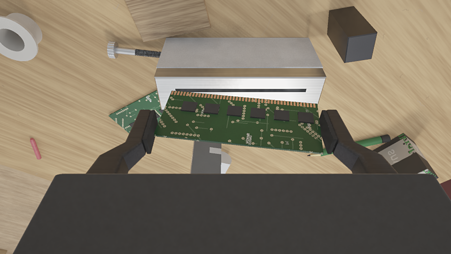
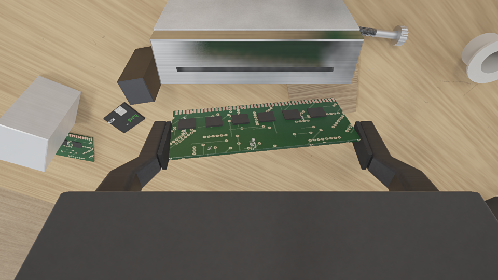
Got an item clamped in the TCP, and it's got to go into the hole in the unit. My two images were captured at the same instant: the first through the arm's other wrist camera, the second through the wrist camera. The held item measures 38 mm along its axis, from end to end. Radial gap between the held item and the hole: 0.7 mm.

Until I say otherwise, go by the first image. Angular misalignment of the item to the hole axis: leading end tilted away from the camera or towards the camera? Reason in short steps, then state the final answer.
If it were straight, the item would be seen about 38° from end-on
It's seen about 42° from end-on
Its rear end leans 42 - 38 = 4° away from the camera, so its leading end points towards the camera
So: Towards

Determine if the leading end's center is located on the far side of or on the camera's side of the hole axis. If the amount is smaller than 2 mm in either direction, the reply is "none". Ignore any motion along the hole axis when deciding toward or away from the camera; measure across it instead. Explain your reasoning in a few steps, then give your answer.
The first image: leading end at [242, 97], hole at [240, 90]
The second image: leading end at [255, 105], hole at [255, 69]
Let g be the gap along the axis, d the offset away from the first image's camera, and s the offset to the right in the first image
s ≈ 0.9 mm
In the first image it looks 4.6 mm out along the axis: 0.6 g + 0.8 d = 4.6
In the second image it looks 19.9 mm out along the axis: 0.52 g - 0.85 d + 0.05 s = 19.9
Solving: g = 21.4 mm, d = -10.3 mm
So: Camera's side

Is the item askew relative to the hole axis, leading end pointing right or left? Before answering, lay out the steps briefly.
Leading end at [242, 97]
30 mm back along its center line: [237, 133]
If it were straight, that would be at [245, 130]
The difference has a component of 7.7 px left
At about 1.78 px/mm, that's 7.7 / 1.78 = 4.3 mm
Its rear end leans asin(4.3 / 30) = 8° that way, so its leading end points right
So: Right
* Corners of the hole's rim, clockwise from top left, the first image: [176, 88], [305, 88], [304, 92], [177, 92]
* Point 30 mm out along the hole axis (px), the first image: [242, 118]
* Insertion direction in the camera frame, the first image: [0.00, -0.70, 0.72]
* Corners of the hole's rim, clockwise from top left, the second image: [177, 67], [332, 67], [331, 71], [178, 71]
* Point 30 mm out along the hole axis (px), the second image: [255, 99]
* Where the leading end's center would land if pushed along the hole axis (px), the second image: [255, 83]
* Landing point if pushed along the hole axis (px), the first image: [241, 78]

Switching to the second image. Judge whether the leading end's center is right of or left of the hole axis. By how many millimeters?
0.2 mm left
